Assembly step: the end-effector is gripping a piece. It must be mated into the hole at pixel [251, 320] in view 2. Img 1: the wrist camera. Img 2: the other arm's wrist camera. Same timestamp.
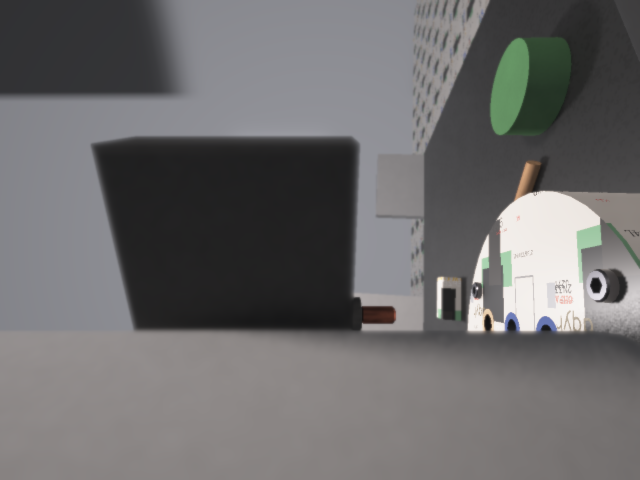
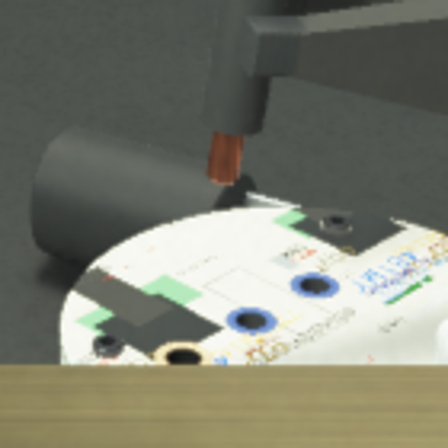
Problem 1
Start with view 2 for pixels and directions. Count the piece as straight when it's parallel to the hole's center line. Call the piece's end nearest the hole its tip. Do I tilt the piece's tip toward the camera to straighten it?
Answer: No.

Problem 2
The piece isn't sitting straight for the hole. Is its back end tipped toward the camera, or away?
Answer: Away

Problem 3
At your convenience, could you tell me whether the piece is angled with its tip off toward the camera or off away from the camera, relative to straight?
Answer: Toward

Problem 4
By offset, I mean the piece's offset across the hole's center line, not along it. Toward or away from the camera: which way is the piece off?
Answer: Toward the camera

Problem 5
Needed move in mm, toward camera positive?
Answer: -5.3 mm

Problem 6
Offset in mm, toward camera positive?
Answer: 5.3 mm

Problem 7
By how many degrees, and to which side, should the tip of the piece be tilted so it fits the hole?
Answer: 6° to the right

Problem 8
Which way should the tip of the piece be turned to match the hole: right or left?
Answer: Right

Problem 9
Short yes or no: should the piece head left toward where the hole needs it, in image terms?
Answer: No
